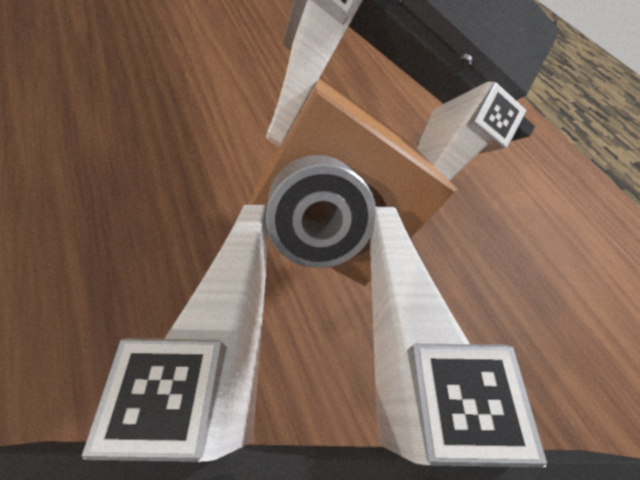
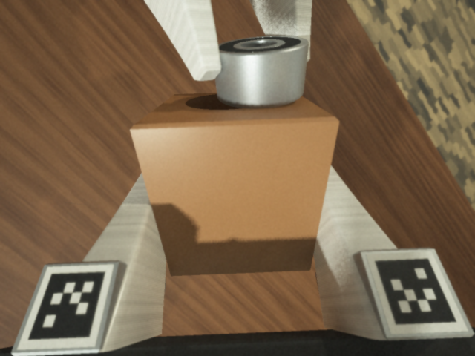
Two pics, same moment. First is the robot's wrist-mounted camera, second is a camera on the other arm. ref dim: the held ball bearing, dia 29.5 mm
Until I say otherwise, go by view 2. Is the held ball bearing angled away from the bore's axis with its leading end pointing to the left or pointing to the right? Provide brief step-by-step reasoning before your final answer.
Leading end at (259, 91)
10 mm back along its center line: (259, 59)
If it were straight, that would be at (260, 59)
The difference has a component of 1.3 px to the left
At about 3.12 px/mm, that's 1.3 / 3.12 = 0.4 mm
Its back end leans asin(0.4 / 10) = 2° that way, so its leading end points to the right
Answer: right

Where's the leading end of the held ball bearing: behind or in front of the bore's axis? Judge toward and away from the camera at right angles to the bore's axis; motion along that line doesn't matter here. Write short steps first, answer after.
View 2: leading end at (259, 91), bore at (227, 100)
View 1: leading end at (316, 203), bore at (342, 221)
Let g be the gap along the axis, d the offset away from view 2's camera, and s the offset to the right in view 2
s ≈ 11.4 mm
In view 2 it looks 2.3 mm out along the axis: 0.98 g + 0.18 d - 0.01 s = 2.3
In view 1 it looks -7.5 mm across the axis (right is positive): -0.69 d - 0.72 s = -7.5
Solving: g = 2.7 mm, d = -1.0 mm
Answer: in front

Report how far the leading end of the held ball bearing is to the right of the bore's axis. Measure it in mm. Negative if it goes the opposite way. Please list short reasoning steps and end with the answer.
Leading end at (259, 91), bore at (227, 100)
Gap along the axis ≈ 2.7 mm
Pushed straight in, it lands at (259, 99)
Its miss has a component of 32.1 px to the right
Scale that way ≈ 2.81 px/mm
Offset = 32.1 / 2.81 = 11.4 mm
Answer: 11.4

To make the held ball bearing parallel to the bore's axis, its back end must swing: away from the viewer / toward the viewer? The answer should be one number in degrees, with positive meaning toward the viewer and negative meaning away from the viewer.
-10
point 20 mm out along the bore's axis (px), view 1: (347, 255)
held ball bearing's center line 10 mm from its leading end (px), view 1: (320, 215)
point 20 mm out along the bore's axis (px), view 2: (223, 34)
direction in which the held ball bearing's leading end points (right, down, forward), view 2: [0.08, 0.77, 0.63]
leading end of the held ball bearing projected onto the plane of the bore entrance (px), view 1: (316, 200)

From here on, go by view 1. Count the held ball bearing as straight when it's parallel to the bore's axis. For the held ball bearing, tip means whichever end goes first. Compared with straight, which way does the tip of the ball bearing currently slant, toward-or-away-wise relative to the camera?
Away from the camera
